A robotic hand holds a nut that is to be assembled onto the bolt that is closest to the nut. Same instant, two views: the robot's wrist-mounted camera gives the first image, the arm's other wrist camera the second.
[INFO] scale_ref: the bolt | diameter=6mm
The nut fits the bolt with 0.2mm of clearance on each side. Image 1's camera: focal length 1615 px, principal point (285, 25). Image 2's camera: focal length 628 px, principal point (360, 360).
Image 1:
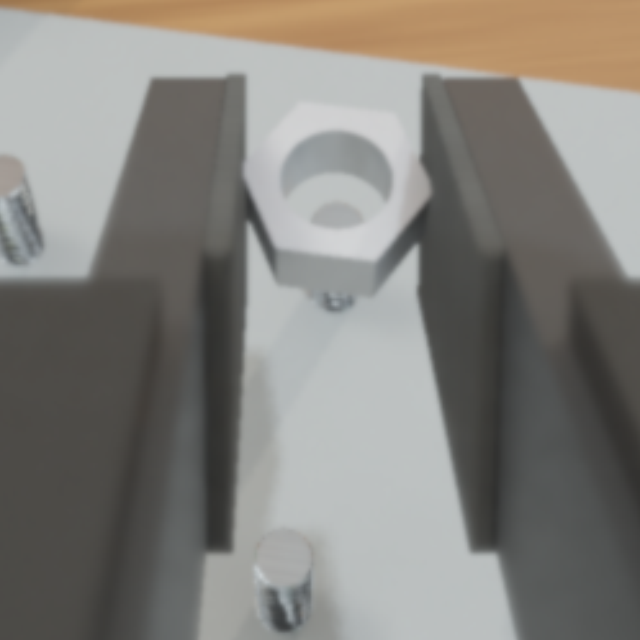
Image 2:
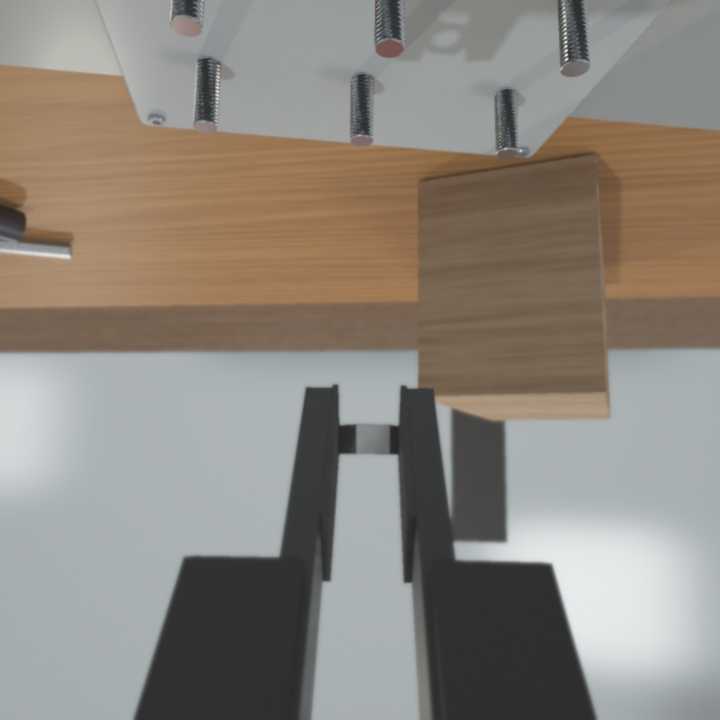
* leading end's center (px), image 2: (368, 424)
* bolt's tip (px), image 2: (389, 49)
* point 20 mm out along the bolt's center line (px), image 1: (283, 489)
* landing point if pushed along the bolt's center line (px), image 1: (316, 574)
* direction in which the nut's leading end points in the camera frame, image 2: [0.01, -0.99, 0.15]
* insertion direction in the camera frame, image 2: [0.01, -0.99, 0.15]
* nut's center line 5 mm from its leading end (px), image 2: (368, 454)
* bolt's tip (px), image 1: (284, 557)
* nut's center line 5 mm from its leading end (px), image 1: (336, 179)
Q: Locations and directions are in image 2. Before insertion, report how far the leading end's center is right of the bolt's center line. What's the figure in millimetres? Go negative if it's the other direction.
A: -3
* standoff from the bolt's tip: 72 mm
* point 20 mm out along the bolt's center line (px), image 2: (388, 146)
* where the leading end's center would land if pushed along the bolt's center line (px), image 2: (373, 43)
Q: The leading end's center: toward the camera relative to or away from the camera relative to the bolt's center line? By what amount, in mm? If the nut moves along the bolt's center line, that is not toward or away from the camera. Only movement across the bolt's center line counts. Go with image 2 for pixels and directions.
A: toward, 2 mm
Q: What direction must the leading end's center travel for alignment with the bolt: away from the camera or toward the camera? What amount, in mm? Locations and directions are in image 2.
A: away, 2 mm
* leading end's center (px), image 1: (335, 220)
